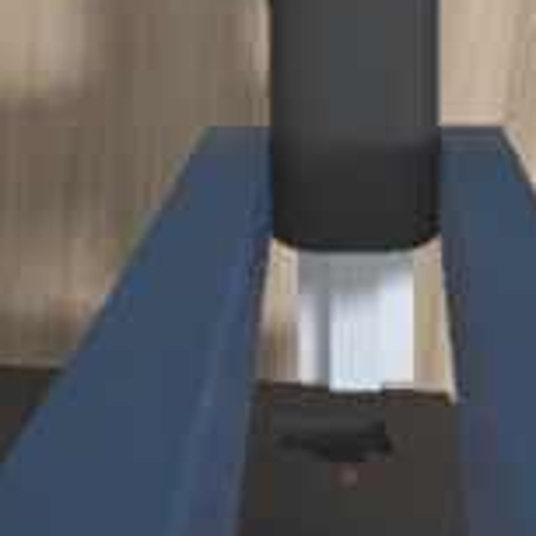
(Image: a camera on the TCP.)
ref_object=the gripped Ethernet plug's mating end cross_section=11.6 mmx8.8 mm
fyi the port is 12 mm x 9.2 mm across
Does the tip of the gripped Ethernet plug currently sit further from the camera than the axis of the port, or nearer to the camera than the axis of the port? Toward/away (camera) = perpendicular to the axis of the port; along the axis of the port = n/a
Further

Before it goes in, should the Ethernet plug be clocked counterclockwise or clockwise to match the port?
counterclockwise

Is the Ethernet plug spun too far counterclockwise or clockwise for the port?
Clockwise

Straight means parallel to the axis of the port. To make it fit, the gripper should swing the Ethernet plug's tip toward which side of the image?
Left

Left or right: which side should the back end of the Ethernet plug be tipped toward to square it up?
Right

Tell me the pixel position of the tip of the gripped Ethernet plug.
[356, 369]

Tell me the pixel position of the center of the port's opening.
[332, 433]

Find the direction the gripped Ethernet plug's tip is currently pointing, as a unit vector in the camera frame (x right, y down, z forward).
[0.00, 0.98, 0.21]

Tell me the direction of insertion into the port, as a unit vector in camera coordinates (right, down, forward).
[-0.16, 0.96, 0.23]

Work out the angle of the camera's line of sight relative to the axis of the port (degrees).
63°

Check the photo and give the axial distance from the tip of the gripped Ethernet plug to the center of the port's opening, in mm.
5.4 mm

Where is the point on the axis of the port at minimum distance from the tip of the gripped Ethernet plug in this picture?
[340, 385]

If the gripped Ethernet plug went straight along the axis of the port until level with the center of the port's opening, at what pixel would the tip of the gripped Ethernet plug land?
[348, 416]

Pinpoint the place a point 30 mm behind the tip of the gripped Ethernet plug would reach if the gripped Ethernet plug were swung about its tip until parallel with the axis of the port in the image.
[402, 96]
